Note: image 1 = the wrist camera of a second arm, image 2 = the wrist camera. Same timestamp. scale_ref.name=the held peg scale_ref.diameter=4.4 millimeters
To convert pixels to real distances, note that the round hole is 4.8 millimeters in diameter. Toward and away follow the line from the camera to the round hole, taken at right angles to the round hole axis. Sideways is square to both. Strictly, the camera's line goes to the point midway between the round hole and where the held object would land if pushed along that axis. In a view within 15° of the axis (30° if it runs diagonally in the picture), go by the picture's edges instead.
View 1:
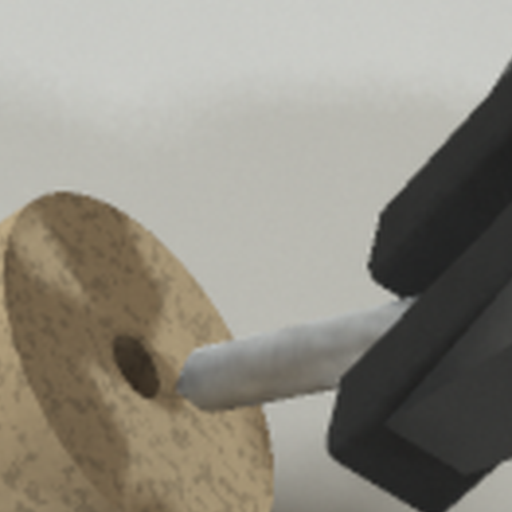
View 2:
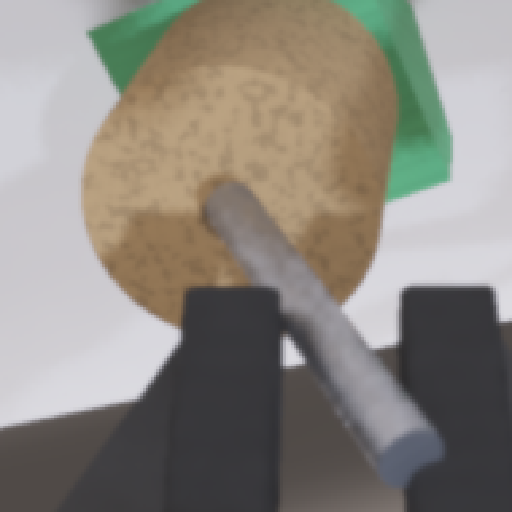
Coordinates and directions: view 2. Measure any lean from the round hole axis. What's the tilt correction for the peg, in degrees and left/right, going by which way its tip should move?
25° right
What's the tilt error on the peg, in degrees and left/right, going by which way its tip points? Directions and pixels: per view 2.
25° left
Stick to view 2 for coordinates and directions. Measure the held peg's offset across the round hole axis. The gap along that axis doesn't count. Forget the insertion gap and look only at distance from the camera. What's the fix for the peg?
Move it away from the camera.
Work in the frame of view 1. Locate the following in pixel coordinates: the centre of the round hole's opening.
(139, 363)
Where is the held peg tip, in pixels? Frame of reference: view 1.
(185, 385)
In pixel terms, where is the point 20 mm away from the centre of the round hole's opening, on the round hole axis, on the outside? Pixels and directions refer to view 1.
(383, 219)
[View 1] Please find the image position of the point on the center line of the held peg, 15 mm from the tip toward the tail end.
(331, 353)
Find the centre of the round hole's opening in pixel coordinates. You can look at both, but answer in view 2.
(228, 220)
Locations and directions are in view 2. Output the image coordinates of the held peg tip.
(221, 192)
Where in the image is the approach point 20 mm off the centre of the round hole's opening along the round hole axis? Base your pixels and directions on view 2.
(183, 334)
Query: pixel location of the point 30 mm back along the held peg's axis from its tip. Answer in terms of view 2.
(350, 374)
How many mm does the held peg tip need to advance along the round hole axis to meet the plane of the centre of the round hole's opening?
1.2 mm
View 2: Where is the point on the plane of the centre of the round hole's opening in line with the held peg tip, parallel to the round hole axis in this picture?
(224, 187)
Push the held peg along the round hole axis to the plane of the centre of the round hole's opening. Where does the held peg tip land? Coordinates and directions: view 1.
(171, 393)
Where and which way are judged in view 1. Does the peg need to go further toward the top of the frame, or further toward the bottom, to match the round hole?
Further toward the top
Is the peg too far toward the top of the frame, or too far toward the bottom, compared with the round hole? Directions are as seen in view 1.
Too far toward the bottom
